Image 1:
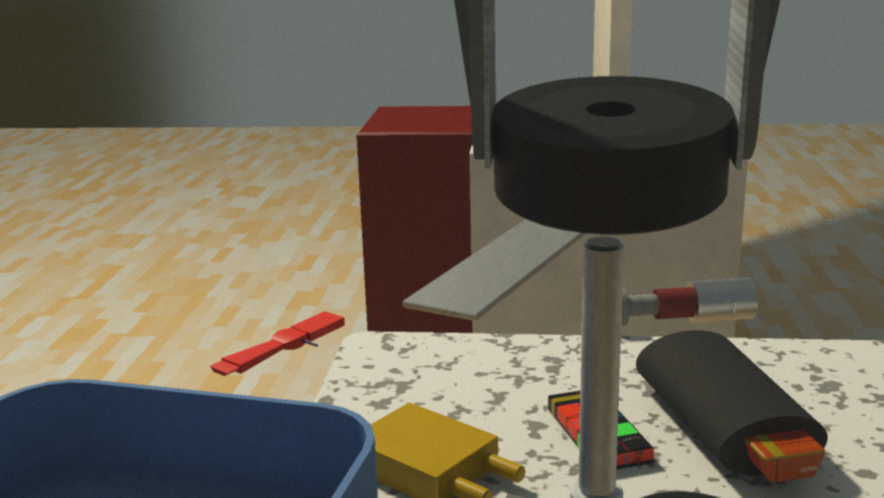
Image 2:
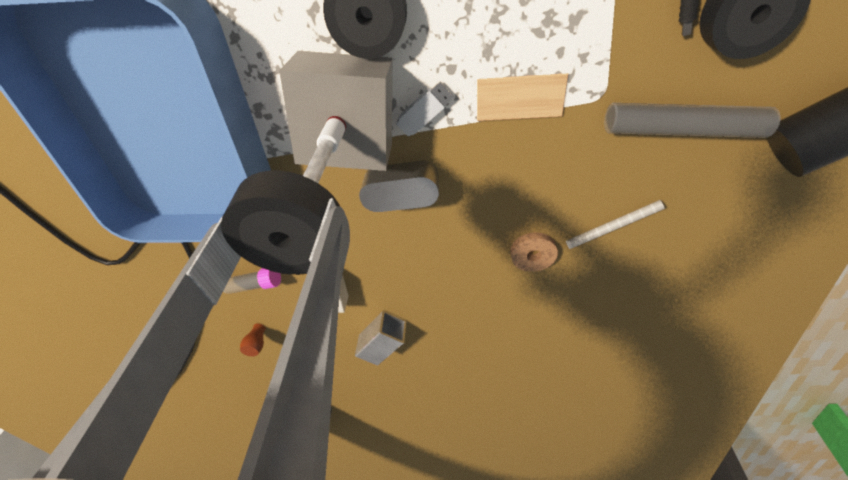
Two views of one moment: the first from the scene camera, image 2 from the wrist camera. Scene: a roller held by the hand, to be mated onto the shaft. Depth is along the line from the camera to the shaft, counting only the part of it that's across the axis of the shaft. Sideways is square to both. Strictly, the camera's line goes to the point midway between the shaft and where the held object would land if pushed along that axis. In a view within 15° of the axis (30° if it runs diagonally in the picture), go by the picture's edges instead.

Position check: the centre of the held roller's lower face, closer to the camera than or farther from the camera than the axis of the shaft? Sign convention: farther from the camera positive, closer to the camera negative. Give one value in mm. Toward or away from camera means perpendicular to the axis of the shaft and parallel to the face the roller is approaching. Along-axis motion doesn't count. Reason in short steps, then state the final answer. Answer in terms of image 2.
Image 2: leading end at [290, 211], shaft at [298, 205]
Image 1: leading end at [608, 188], shaft at [603, 241]
Let g be the gap along the axis, d the offset away from image 2's camera, and s the offset to the right in image 2
s ≈ -1.8 mm
In image 2 it looks 4.2 mm out along the axis: 0.65 g + 0.76 d + 0.01 s = 4.2
In image 1 it looks 11.0 mm out along the axis: 0.95 g - 0.25 d - 0.2 s = 11.0
Solving: g = 10.3 mm, d = -3.3 mm
Answer: -3.3
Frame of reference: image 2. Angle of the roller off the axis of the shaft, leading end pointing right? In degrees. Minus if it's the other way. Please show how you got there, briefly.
Leading end at [290, 211]
10 mm back along its center line: [284, 227]
If it were straight, that would be at [284, 226]
The difference has a component of 1.6 px right
At about 2.46 px/mm, that's 1.6 / 2.46 = 0.7 mm
Its back end leans asin(0.7 / 10) = 4° that way, so its leading end points left
Answer: -4
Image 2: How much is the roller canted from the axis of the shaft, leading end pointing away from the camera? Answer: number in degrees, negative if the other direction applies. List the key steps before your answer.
Leading end at [290, 211]
10 mm back along its center line: [284, 227]
If it were straight, that would be at [284, 226]
The difference has a component of 1.5 px farther from the camera
At about 1.69 px/mm, that's 1.5 / 1.69 = 0.9 mm
Its back end leans asin(0.9 / 10) = 5° that way, so its leading end points closer to the camera
Answer: -5
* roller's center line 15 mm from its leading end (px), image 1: [610, 118]
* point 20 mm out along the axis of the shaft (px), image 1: [606, 146]
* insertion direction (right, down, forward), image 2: [0.05, -0.66, 0.75]
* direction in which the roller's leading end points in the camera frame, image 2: [0.04, -0.73, 0.68]
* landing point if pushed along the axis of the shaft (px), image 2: [297, 198]
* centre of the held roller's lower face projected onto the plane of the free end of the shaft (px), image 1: [607, 236]
